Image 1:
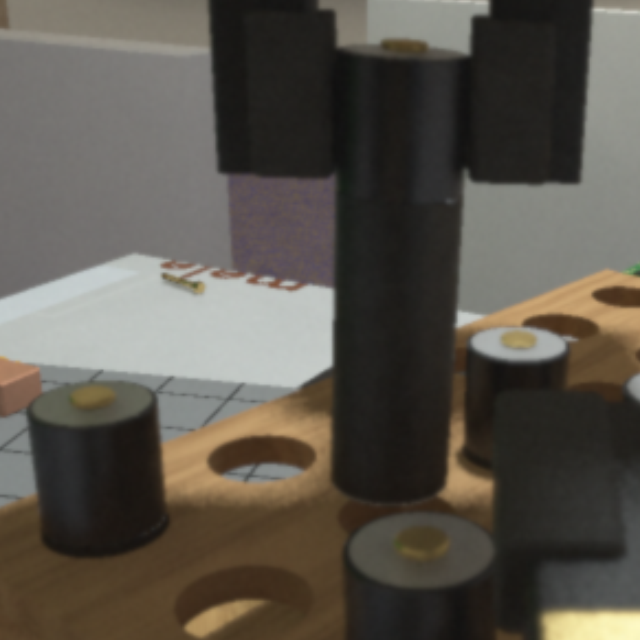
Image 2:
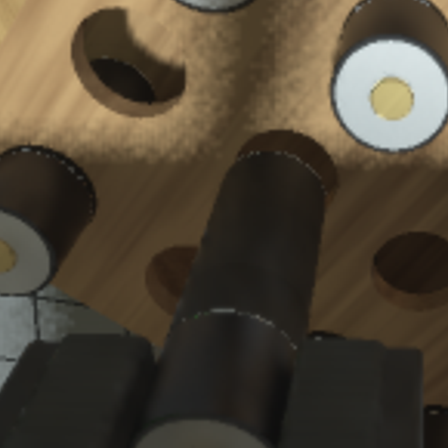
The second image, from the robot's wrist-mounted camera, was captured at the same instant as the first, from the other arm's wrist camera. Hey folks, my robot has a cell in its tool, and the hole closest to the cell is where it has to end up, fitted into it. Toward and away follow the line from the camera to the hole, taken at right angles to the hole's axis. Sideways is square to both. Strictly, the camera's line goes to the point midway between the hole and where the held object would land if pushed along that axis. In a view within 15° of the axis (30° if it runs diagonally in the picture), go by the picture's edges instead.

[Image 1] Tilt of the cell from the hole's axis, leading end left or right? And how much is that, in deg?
1.6° left
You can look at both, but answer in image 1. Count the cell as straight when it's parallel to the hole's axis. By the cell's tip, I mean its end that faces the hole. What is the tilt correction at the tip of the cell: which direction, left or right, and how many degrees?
Right, 1.6°
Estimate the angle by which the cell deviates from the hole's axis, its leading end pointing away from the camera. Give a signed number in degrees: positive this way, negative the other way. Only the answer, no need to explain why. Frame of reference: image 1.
0.0
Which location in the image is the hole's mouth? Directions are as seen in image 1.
(397,515)
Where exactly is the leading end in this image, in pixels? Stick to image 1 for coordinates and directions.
(389,480)
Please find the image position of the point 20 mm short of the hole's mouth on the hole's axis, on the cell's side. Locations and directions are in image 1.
(398,400)
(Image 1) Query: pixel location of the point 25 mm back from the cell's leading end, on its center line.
(394,329)
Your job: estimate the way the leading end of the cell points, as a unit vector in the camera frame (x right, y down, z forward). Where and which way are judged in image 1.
[-0.07, 0.93, 0.37]
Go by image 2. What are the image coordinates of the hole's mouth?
(286,177)
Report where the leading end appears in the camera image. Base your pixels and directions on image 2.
(274,197)
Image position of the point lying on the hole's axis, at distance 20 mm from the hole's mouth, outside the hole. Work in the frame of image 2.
(269,234)
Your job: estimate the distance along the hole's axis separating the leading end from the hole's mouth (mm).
7
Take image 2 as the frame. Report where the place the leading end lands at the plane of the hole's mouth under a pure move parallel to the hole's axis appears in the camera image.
(279,180)
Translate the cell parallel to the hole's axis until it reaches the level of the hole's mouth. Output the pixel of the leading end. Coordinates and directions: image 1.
(389,517)
